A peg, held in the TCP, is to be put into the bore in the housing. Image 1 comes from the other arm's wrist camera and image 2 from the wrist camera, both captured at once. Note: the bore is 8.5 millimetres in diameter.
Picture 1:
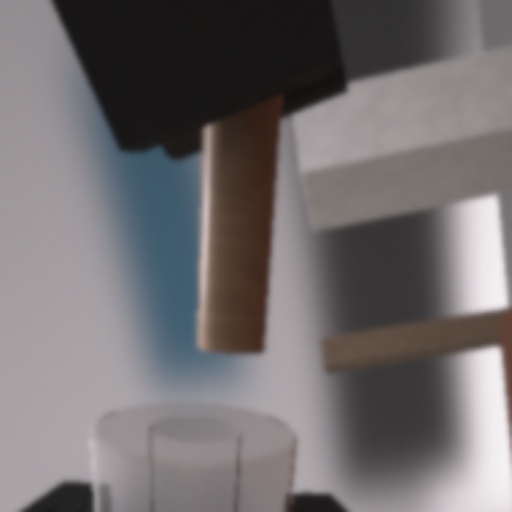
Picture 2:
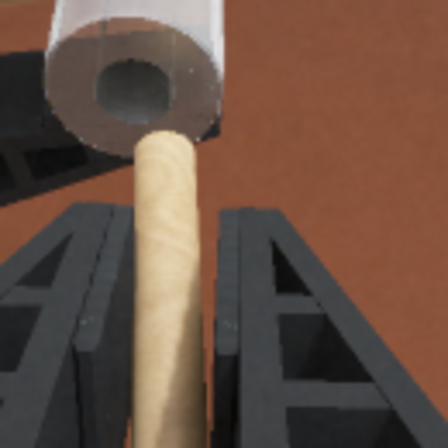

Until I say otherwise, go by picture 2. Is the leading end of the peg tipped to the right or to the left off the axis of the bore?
Left
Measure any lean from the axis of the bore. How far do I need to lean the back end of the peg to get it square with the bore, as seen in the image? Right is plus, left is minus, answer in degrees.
-2°
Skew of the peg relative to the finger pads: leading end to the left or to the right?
Left
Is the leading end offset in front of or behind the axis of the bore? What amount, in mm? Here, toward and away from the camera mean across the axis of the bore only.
Behind, 2 mm
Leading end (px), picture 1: (231, 349)
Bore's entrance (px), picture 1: (195, 428)
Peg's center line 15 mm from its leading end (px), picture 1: (240, 159)
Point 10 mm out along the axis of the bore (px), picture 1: (197, 314)
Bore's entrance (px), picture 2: (134, 93)
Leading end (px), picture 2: (164, 154)
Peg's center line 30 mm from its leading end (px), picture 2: (169, 404)
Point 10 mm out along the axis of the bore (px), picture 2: (129, 157)
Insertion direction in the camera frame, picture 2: [-0.03, -0.80, 0.60]
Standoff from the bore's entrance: 7 mm
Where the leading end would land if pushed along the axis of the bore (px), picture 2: (166, 112)
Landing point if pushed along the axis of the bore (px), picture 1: (228, 421)
